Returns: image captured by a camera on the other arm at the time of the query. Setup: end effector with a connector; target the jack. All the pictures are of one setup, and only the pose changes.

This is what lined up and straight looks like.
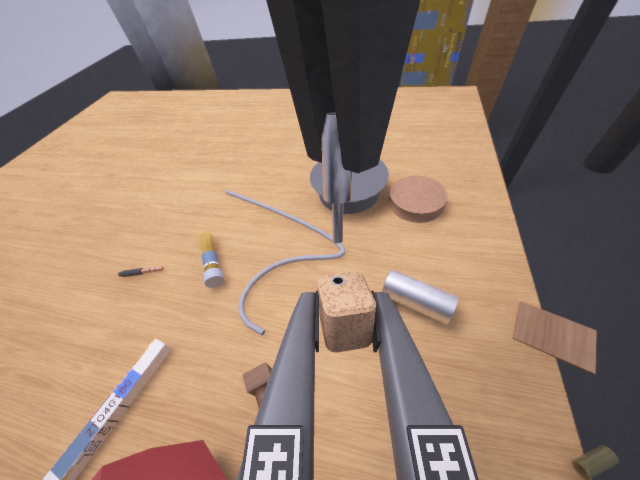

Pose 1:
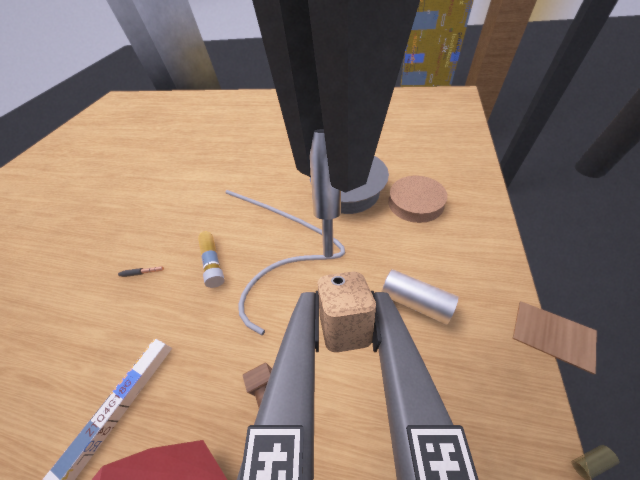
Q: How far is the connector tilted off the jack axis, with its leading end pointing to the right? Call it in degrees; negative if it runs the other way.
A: 0
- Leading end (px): (328, 255)
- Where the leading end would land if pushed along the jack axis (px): (329, 286)
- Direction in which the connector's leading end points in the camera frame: [0.04, 0.84, 0.54]

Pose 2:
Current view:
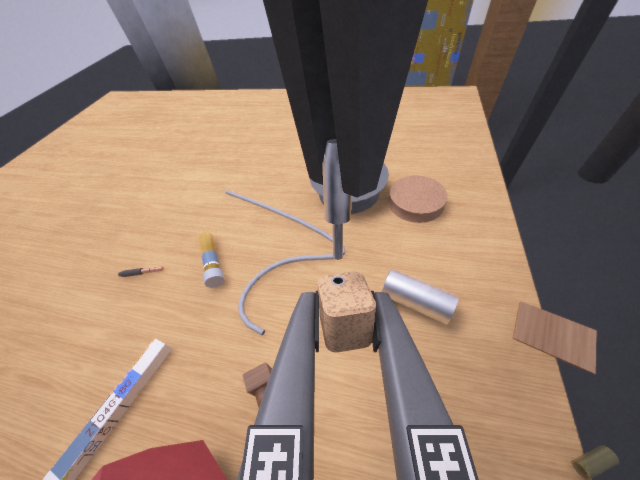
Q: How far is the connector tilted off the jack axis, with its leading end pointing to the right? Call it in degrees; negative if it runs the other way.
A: 0
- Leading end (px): (338, 257)
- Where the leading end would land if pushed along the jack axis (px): (338, 280)
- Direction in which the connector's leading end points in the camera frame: [0.04, 0.84, 0.54]

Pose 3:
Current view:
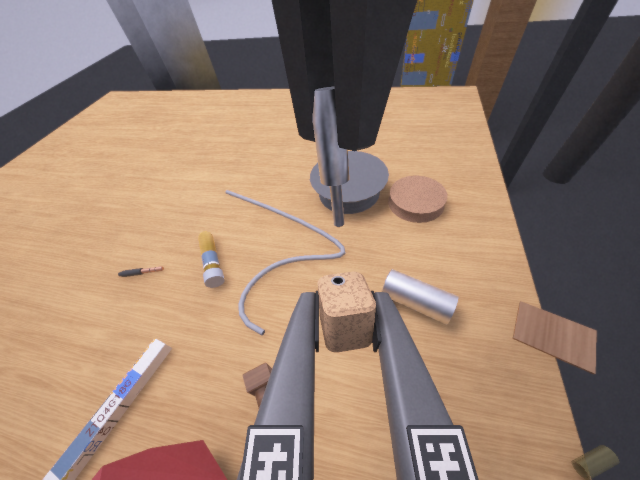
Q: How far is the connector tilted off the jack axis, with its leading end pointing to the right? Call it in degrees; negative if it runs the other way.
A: +4
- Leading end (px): (339, 225)
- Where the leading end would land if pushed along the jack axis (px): (339, 279)
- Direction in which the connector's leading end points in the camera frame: [0.12, 0.80, 0.58]

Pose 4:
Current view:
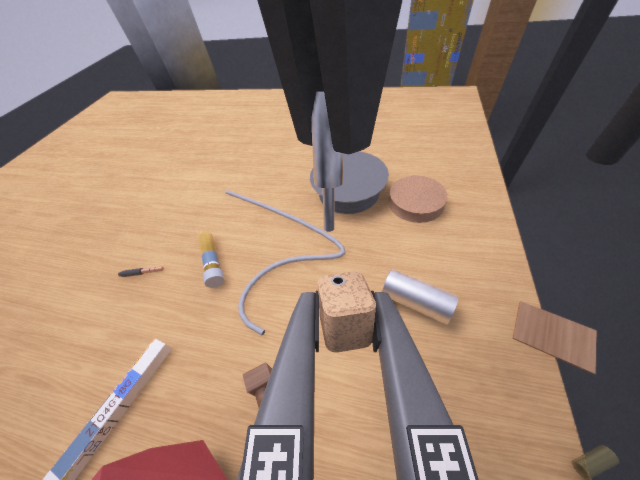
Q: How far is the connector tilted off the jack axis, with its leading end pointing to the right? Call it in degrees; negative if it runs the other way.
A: -1
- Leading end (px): (329, 230)
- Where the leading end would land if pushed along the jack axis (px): (330, 282)
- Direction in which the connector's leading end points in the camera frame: [0.03, 0.85, 0.53]

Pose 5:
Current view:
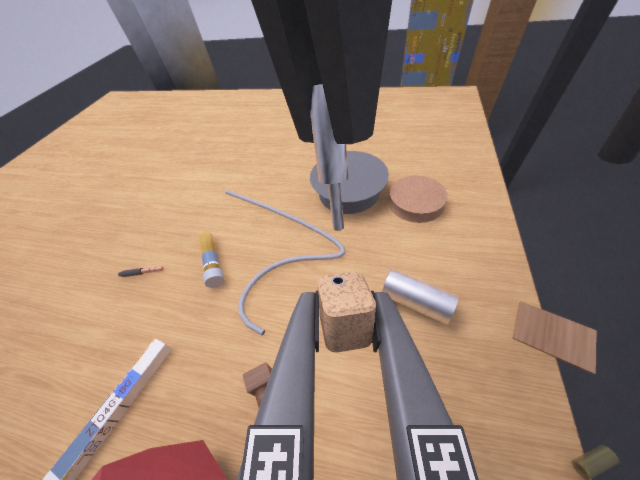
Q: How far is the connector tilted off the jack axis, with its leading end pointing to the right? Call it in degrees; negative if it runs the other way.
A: +5
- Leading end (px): (338, 229)
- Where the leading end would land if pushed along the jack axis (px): (339, 287)
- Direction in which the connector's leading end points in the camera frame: [0.12, 0.88, 0.47]

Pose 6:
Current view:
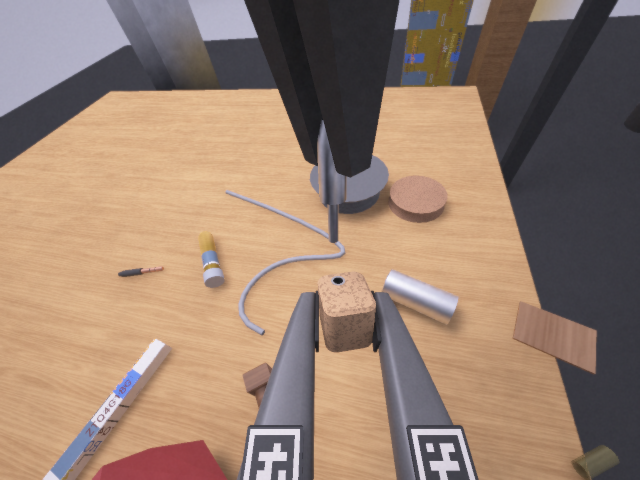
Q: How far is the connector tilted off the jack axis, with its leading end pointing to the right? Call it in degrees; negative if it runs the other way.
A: 0
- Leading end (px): (333, 241)
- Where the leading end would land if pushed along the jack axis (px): (334, 276)
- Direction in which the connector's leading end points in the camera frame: [0.04, 0.84, 0.54]

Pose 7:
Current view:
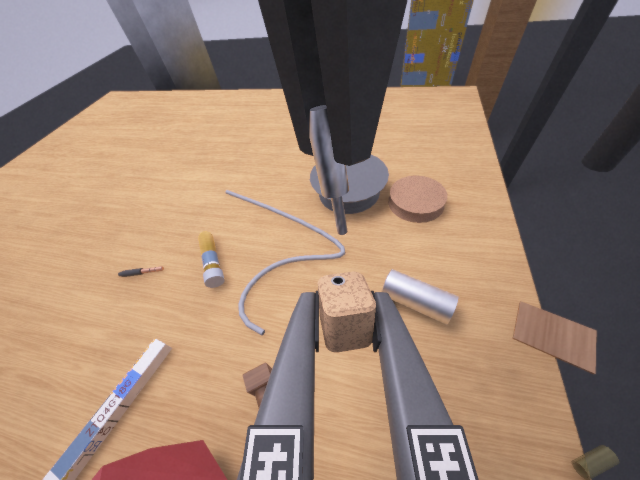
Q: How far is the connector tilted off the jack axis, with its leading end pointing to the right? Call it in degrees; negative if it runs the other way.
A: +8
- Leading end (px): (342, 233)
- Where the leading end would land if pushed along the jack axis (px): (342, 277)
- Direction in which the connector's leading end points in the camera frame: [0.19, 0.79, 0.59]
